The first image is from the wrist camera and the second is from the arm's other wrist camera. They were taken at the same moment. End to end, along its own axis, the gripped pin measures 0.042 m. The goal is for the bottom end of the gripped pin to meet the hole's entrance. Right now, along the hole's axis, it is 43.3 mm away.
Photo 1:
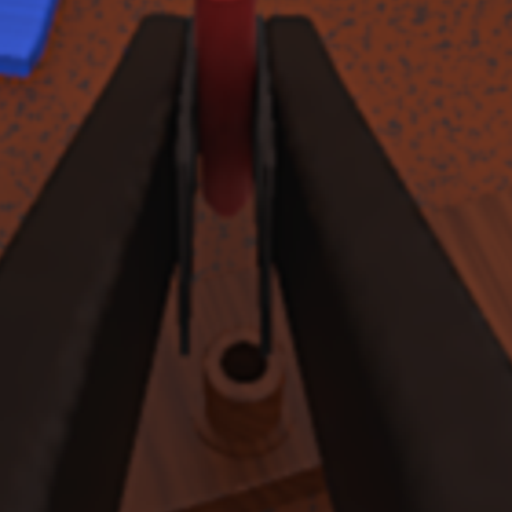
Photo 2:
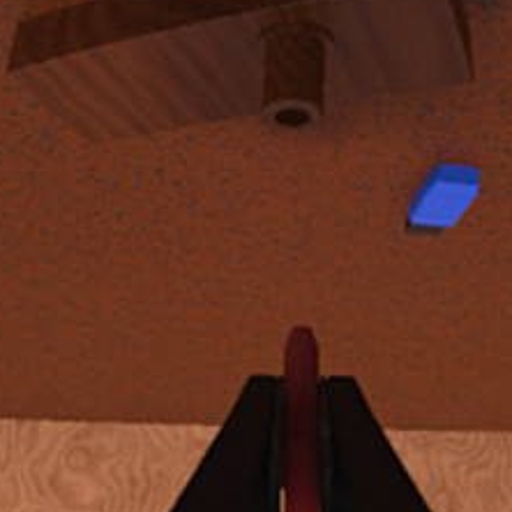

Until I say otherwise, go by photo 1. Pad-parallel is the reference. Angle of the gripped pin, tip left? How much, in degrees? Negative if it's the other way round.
-1
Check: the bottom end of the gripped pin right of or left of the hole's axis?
left
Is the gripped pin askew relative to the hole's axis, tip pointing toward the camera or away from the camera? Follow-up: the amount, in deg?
toward, 1°
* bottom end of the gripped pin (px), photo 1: [226, 205]
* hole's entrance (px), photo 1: [244, 362]
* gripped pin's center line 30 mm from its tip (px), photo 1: [225, 49]
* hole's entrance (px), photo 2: [292, 117]
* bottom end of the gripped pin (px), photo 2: [301, 328]
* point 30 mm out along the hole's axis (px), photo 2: [288, 258]
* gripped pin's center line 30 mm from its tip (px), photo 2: [301, 496]
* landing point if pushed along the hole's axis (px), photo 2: [306, 118]
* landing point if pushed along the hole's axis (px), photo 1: [226, 360]
